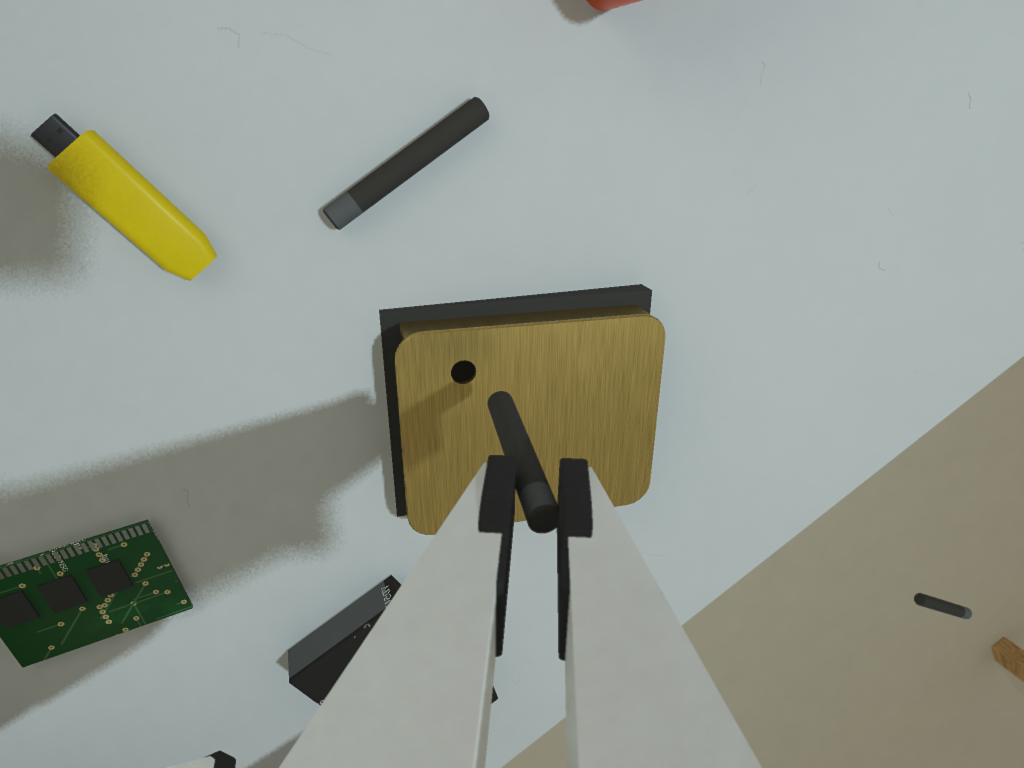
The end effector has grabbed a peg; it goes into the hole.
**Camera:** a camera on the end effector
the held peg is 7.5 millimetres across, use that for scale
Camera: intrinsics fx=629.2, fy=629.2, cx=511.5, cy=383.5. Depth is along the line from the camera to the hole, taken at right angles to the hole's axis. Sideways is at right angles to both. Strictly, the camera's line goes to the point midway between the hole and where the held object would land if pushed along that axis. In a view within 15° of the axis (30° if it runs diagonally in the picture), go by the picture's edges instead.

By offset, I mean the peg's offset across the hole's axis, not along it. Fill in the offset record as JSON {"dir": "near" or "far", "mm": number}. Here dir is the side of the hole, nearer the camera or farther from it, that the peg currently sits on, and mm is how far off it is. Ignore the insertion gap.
{"dir": "far", "mm": 3.9}
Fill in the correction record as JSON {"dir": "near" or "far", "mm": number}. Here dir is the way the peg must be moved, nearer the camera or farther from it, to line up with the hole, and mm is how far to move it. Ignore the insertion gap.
{"dir": "near", "mm": 3.9}
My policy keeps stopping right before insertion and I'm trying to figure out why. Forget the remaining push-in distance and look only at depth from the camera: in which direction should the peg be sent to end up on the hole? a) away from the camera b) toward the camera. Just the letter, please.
b
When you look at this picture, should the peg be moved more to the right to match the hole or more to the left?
left
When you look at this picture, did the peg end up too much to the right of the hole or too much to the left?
right
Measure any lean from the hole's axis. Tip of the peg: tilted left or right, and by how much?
Right by 4°
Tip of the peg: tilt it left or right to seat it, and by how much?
Left by 4°
